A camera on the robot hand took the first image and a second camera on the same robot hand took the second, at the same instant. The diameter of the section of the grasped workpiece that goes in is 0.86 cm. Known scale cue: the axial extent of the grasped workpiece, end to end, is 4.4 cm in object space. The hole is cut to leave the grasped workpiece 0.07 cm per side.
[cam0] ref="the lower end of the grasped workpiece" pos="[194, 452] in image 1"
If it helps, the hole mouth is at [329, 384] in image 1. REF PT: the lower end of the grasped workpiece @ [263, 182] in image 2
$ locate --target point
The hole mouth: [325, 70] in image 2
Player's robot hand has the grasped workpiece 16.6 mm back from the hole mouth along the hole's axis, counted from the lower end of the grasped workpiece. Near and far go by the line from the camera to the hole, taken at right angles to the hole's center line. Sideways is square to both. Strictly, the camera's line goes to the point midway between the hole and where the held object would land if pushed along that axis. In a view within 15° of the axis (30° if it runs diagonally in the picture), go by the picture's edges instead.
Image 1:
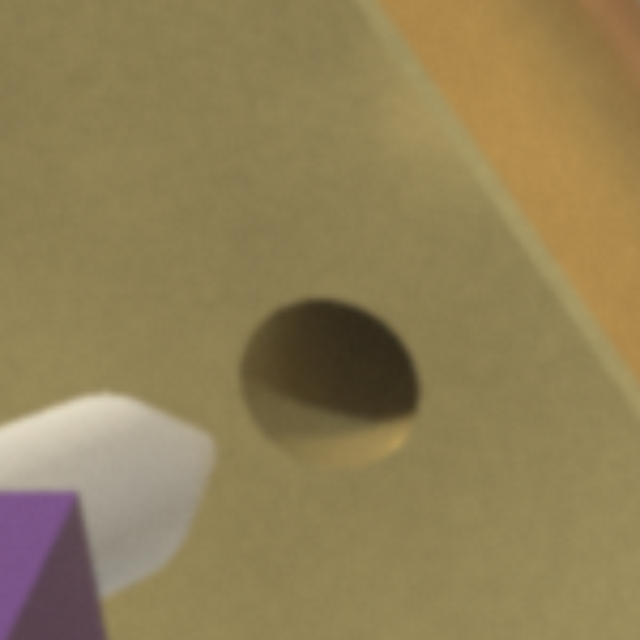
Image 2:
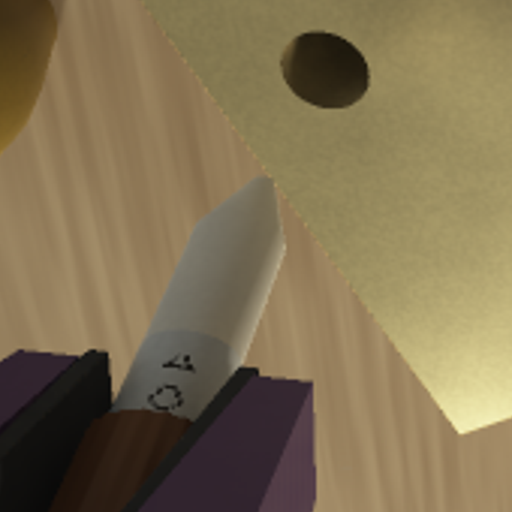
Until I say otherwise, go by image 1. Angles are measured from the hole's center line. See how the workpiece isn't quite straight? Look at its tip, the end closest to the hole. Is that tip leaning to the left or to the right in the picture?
Right

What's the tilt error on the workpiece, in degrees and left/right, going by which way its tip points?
13° right

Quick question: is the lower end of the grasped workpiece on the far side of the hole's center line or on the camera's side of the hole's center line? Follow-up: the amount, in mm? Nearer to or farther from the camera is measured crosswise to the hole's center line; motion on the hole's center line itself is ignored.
Camera's side, 3.5 mm

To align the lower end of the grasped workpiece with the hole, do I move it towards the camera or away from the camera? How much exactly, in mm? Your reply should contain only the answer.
Away, 3.5 mm

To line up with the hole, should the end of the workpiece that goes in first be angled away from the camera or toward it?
toward

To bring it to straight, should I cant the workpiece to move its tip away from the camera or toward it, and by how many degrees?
Tip toward the camera, 8°
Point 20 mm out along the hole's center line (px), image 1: [164, 571]
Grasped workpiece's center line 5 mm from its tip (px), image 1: [138, 476]
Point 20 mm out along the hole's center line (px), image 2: [250, 164]
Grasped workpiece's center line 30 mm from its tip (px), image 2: [155, 443]
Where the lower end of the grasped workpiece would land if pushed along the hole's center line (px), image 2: [324, 104]
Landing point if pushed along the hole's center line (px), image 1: [329, 308]

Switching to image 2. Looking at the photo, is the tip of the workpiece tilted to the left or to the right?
To the left.

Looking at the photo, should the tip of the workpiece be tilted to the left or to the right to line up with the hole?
To the right.
